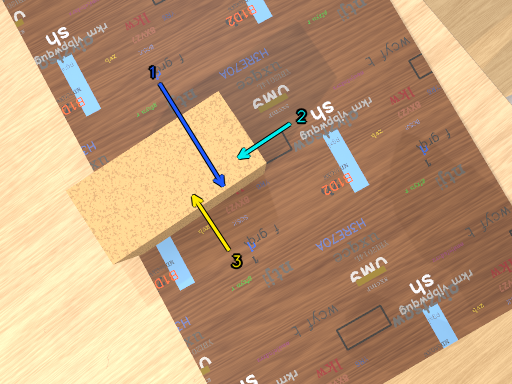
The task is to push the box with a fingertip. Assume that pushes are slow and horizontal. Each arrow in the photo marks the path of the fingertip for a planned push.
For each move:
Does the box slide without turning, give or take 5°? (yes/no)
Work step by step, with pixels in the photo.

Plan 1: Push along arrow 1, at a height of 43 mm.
Center of mass: [176, 181]
Path: [160, 84] to [222, 184]
Looking along the push, its line passes 28 mm left of the center of mass.
Pushing on the left turns it clockwise.
Answer: no
